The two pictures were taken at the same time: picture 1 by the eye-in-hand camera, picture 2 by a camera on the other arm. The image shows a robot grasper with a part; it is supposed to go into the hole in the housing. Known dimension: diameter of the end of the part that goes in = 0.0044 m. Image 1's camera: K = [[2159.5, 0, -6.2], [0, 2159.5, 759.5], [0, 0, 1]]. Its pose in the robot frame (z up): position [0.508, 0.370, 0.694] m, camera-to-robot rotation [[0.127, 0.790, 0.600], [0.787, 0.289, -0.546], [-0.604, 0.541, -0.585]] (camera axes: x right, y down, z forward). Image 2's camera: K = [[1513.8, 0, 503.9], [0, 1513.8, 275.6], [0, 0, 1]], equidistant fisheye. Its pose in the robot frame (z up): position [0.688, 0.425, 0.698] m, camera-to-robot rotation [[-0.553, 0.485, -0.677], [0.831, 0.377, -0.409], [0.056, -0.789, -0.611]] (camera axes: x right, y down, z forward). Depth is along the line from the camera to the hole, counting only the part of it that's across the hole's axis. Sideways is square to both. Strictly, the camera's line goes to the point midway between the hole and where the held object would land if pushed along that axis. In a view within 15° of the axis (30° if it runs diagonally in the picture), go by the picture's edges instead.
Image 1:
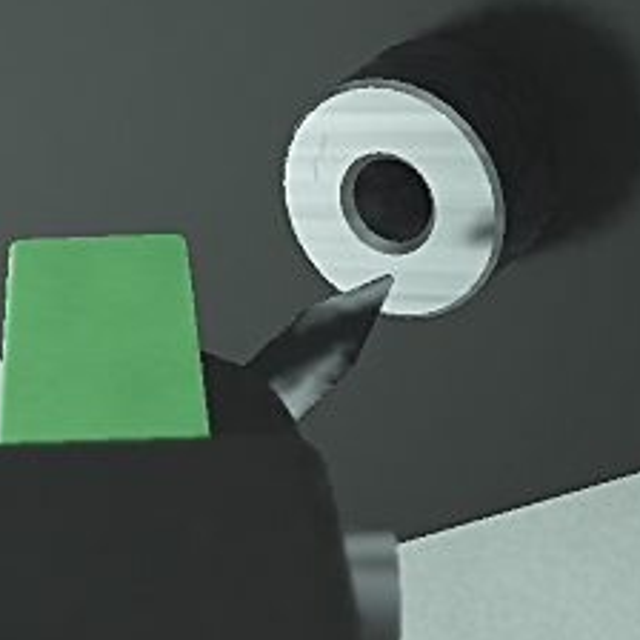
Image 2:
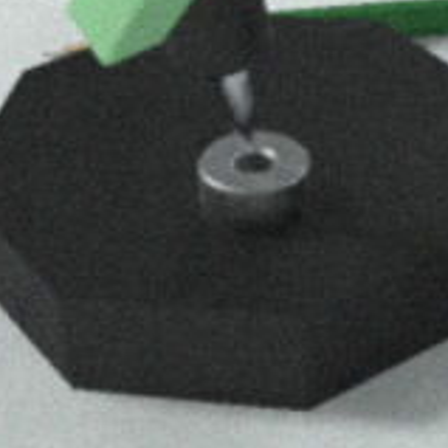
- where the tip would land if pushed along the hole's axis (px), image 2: x=251, y=174
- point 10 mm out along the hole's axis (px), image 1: x=300, y=272
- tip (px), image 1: x=389, y=278
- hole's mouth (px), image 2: x=253, y=159

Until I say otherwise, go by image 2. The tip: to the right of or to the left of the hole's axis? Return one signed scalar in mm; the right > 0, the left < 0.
-0.3
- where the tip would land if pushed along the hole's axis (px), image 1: x=419, y=253
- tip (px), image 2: x=250, y=151

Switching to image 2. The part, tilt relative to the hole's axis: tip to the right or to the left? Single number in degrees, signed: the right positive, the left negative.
10

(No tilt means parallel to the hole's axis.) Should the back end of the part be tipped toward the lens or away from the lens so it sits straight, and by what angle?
Away from the lens, 4°

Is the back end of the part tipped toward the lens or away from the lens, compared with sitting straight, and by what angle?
Toward the lens, 4°
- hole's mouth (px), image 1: x=387, y=204
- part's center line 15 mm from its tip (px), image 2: x=225, y=58
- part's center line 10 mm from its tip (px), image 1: x=292, y=372
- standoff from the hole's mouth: 3.6 mm

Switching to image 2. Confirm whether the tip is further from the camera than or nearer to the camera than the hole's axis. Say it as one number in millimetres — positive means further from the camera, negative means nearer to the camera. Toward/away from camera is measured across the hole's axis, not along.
-3.6

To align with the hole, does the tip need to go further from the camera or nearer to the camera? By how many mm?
3.6 mm further
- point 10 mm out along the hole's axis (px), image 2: x=250, y=96
